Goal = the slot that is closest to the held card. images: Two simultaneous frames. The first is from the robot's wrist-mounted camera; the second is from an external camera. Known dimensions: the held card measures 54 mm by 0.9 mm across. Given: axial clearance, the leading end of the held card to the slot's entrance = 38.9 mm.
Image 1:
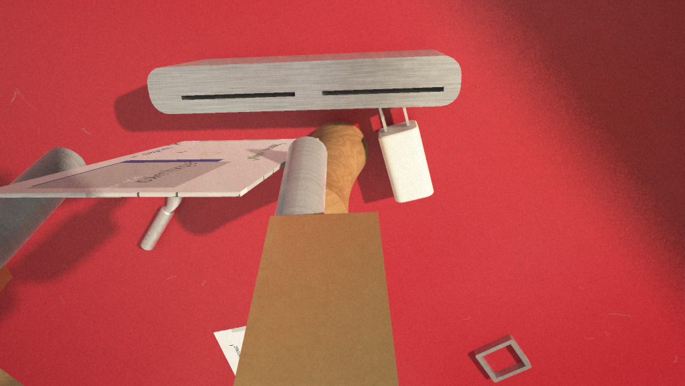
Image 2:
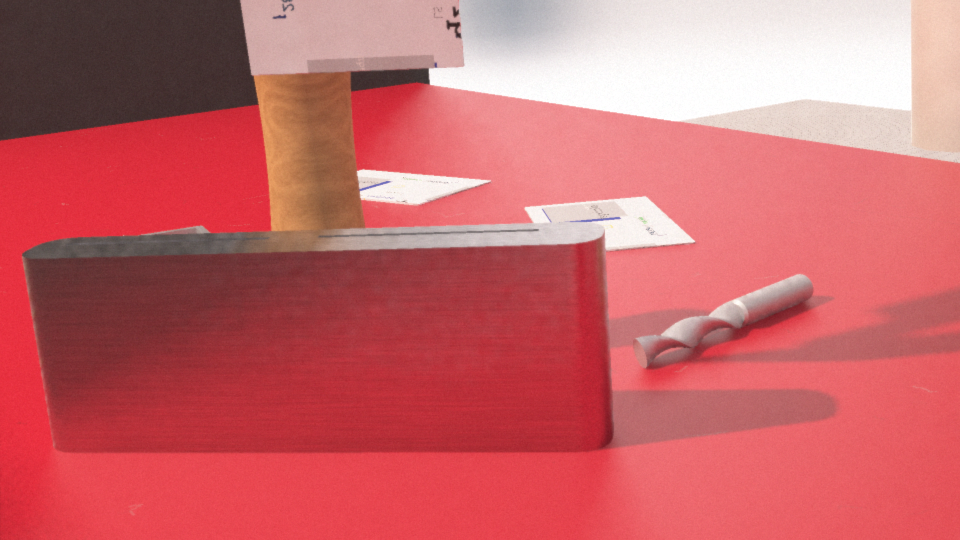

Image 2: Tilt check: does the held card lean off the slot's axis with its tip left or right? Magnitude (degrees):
1° right
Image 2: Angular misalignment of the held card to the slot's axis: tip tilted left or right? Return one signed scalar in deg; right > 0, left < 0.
1
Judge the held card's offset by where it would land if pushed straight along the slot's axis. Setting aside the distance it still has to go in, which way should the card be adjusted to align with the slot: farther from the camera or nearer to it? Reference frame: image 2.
Nearer
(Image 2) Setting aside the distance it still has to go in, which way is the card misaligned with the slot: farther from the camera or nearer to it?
Farther
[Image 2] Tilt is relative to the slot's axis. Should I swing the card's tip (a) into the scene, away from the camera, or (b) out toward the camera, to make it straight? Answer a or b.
b
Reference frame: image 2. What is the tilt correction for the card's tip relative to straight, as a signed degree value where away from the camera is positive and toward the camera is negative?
-8°
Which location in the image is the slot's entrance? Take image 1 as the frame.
(237, 96)
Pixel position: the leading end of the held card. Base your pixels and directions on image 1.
(250, 140)
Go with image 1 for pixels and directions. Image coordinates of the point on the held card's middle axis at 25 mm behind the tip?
(226, 149)
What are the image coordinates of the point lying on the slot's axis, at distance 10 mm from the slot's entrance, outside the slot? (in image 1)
(230, 99)
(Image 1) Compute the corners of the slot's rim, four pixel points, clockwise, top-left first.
(181, 95), (294, 91), (294, 96), (182, 100)
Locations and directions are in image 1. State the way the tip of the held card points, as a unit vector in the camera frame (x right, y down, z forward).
[0.11, -0.23, 0.97]
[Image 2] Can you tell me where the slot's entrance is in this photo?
(426, 233)
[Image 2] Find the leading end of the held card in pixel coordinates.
(356, 71)
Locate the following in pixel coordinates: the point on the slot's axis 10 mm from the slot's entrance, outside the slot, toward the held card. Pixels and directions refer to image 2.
(423, 193)
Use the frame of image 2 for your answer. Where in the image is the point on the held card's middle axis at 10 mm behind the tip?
(351, 31)
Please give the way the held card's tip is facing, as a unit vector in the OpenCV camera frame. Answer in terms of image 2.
[0.08, 0.92, 0.39]
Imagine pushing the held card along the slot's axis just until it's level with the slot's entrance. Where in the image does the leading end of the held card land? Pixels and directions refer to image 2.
(371, 224)
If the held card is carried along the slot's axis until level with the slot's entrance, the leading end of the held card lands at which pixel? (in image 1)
(275, 119)
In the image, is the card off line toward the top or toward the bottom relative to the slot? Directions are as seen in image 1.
Toward the bottom
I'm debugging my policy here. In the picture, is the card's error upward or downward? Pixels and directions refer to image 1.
Downward
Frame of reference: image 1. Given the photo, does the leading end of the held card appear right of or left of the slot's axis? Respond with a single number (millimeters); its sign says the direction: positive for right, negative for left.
17.4
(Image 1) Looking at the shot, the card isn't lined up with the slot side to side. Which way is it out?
Right
